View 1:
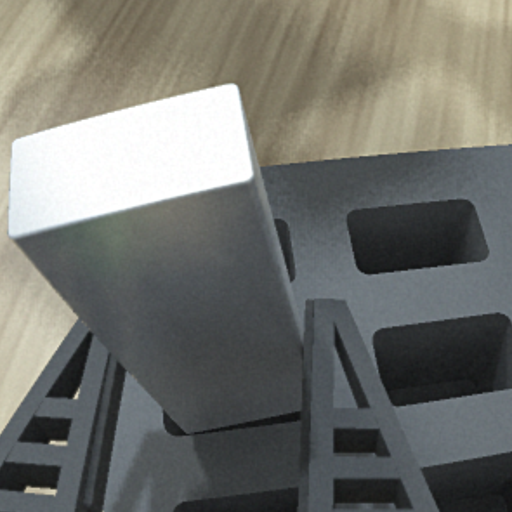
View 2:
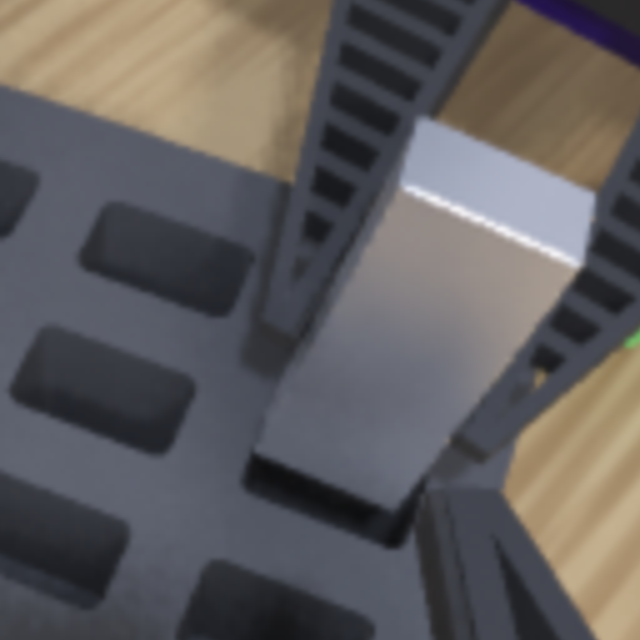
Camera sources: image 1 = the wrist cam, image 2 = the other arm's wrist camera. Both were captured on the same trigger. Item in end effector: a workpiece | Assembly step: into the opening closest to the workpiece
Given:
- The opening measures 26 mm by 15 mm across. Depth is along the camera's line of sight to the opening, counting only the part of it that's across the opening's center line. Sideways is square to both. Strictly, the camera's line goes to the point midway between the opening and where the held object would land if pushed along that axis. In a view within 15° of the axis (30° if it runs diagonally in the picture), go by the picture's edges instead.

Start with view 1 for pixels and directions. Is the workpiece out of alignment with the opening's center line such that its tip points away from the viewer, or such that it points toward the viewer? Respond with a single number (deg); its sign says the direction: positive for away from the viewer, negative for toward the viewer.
2

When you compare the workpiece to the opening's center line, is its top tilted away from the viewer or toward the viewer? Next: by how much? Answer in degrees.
2 degrees toward

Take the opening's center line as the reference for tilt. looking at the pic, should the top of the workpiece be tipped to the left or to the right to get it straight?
right

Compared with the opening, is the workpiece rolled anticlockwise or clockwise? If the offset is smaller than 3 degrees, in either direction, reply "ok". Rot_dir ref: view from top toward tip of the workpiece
ok

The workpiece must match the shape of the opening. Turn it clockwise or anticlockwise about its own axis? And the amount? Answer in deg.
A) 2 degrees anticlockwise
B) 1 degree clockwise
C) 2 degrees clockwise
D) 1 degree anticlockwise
C

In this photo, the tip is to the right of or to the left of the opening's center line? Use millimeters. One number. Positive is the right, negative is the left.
1.5

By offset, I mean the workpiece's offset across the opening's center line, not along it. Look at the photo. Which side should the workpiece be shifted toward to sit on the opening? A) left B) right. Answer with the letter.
A

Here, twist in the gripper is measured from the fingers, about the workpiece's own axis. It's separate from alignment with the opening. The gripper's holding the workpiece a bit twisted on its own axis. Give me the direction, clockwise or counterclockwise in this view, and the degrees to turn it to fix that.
Clockwise, 12°

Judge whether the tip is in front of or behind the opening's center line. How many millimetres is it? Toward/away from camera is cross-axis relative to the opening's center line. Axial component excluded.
2.2 mm in front
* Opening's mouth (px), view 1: (237, 387)
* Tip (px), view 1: (246, 388)
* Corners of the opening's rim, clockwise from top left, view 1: (158, 356), (307, 337), (320, 418), (164, 438)
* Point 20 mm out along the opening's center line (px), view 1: (227, 333)
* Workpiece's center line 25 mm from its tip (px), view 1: (212, 327)
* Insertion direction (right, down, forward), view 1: [-0.06, 0.50, 0.87]
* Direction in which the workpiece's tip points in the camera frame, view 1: [0.06, 0.43, 0.90]
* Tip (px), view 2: (335, 450)
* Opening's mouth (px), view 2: (335, 479)
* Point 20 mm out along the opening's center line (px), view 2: (361, 411)
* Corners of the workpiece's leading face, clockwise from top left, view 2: (275, 389), (413, 448), (395, 512), (252, 452)
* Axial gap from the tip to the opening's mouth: 4.0 mm
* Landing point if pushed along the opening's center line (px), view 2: (330, 463)
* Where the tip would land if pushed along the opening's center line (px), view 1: (248, 397)

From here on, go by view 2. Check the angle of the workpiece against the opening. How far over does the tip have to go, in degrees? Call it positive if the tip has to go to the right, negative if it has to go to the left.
+7°

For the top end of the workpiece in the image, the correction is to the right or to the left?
left
